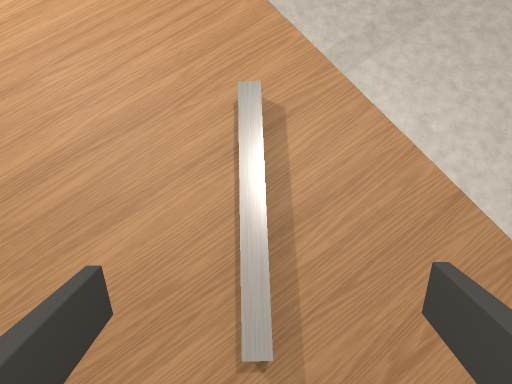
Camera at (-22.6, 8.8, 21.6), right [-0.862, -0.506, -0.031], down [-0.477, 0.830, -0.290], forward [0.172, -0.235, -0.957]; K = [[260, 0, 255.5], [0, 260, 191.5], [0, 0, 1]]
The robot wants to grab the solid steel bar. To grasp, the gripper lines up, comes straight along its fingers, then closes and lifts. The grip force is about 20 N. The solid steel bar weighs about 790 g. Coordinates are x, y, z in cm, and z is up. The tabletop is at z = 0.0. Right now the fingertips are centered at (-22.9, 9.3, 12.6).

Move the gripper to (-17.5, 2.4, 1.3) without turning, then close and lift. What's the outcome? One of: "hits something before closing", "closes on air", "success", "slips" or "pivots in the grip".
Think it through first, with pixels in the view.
Open fingertips: (188, 170) and (312, 167)
Their height above the table: 1.3 cm
Way in: clear.
The fingers overlap it by 1.9 cm from their tips.
Width at the pads: 2.0 cm
Once gripped, the pads press on it head-on.
Weight: about 790 g
Center of mass: (253, 202)
The pads can hold that.
Answer: success

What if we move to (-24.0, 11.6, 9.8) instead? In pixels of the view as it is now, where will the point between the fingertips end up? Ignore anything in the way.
(259, 352)

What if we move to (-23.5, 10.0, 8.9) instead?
(269, 304)

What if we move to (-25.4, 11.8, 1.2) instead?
(277, 330)

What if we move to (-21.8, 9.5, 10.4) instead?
(239, 276)

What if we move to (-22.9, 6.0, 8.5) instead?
(297, 224)

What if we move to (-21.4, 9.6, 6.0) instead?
(239, 272)

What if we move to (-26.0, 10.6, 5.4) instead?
(301, 332)

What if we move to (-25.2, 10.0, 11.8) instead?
(314, 343)
